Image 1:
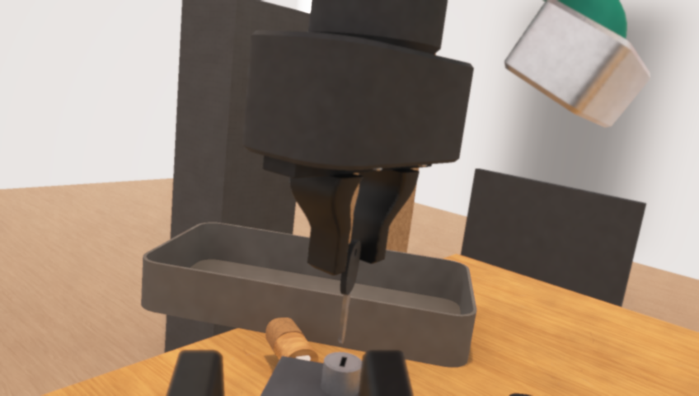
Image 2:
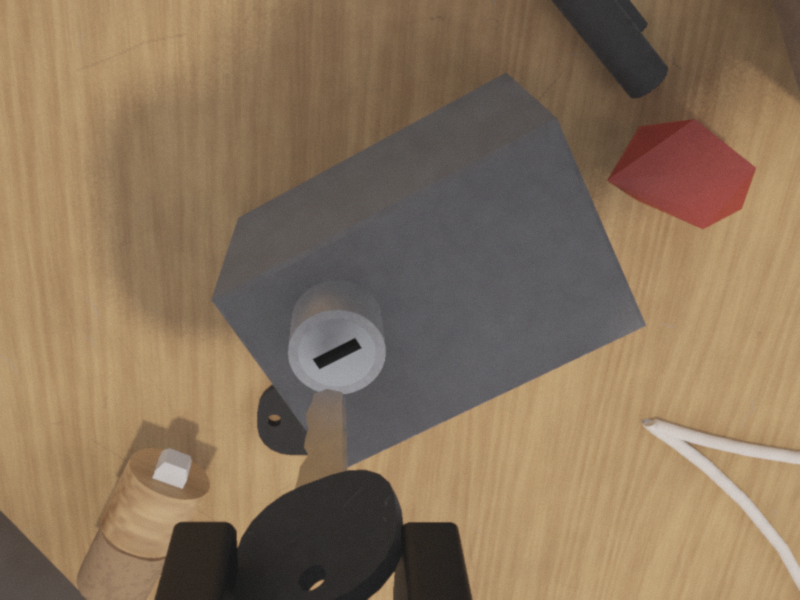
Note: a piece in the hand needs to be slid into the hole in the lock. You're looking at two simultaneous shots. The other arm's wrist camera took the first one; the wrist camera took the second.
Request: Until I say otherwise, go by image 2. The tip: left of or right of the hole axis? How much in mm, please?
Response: 2.6 mm left
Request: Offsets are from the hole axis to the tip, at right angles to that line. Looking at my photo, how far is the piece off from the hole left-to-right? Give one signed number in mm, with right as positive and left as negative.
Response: -2.6 mm
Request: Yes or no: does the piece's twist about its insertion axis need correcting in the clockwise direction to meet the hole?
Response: No
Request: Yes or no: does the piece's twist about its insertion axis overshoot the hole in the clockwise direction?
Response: Yes
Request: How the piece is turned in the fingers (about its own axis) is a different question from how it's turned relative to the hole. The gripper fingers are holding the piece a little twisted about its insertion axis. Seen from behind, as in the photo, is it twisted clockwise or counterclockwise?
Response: Counterclockwise
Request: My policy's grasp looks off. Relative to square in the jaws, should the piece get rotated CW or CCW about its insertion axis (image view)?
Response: CW
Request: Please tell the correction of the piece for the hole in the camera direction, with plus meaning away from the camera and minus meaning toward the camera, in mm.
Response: -4.4 mm
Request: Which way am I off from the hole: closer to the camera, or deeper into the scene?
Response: Deeper into the scene.
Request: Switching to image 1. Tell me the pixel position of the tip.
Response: [341, 342]
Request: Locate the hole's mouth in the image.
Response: [343, 361]
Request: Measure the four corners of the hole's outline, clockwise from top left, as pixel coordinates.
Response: [342, 356], [347, 357], [344, 367], [339, 366]
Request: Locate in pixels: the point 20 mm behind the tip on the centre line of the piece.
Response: [346, 302]
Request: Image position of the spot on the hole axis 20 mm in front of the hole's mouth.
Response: [348, 322]
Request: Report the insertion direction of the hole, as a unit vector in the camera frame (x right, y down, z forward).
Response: [-0.12, 0.97, 0.21]
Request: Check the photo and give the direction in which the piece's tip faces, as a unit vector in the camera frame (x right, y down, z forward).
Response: [-0.12, 0.97, 0.21]
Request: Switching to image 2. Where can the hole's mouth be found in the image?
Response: [337, 353]
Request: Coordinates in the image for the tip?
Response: [322, 395]
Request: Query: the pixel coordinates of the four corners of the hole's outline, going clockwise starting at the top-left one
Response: [312, 359], [355, 337], [362, 348], [319, 369]
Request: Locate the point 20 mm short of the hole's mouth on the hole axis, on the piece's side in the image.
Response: [337, 414]
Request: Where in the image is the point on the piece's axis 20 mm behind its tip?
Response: [320, 464]
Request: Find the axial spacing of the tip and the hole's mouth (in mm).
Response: 7.4
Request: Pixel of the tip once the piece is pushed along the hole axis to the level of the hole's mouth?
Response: [323, 373]
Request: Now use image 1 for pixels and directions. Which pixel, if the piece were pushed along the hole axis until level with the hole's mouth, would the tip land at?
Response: [339, 356]
